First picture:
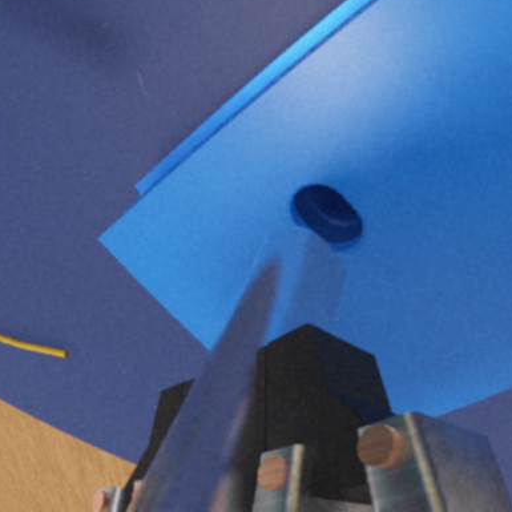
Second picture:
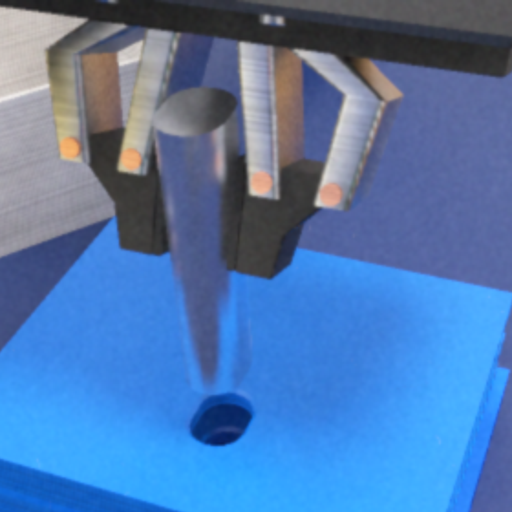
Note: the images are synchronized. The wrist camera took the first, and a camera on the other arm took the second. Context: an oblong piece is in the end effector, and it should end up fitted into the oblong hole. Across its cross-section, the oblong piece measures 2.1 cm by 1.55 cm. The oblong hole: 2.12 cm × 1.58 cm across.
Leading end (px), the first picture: (304, 264)
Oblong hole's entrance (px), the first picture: (325, 221)
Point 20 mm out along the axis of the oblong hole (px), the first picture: (309, 267)
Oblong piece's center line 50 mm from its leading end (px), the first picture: (235, 449)
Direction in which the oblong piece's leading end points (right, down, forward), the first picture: [0.28, -0.46, 0.84]
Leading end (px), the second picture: (218, 367)
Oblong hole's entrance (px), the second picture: (221, 416)
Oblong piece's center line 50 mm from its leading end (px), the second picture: (203, 200)
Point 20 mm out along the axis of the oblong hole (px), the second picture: (218, 362)
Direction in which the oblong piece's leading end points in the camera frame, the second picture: [0.04, 0.69, 0.72]
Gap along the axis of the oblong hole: 1.9 cm
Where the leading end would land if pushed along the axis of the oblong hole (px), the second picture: (222, 419)
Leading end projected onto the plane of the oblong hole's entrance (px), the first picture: (321, 219)
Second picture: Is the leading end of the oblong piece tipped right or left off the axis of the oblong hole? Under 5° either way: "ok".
ok
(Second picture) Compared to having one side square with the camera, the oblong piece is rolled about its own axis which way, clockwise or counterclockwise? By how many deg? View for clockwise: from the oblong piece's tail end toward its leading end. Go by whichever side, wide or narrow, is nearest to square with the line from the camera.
Clockwise, 25°
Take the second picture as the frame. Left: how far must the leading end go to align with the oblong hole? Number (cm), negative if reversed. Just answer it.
0.0
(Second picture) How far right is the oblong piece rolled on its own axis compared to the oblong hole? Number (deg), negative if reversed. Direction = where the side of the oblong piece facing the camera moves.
+1
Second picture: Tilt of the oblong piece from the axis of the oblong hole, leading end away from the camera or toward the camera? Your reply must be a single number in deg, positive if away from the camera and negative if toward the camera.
-1
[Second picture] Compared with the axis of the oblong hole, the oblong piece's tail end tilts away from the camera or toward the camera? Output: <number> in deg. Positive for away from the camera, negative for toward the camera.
+1
